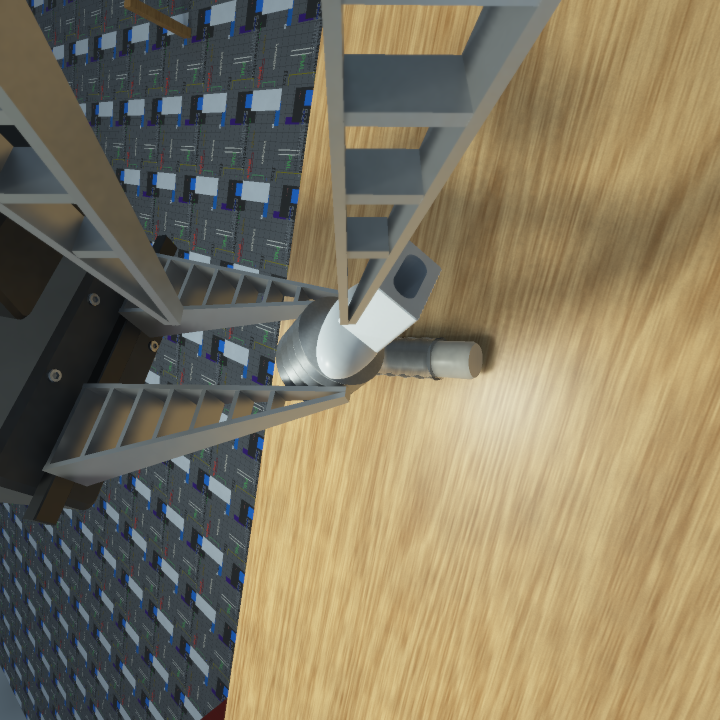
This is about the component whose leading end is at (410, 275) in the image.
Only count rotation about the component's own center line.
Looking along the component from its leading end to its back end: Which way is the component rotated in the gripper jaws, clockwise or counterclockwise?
clockwise
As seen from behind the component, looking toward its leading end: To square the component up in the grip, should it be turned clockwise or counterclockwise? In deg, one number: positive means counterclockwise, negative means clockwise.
-19
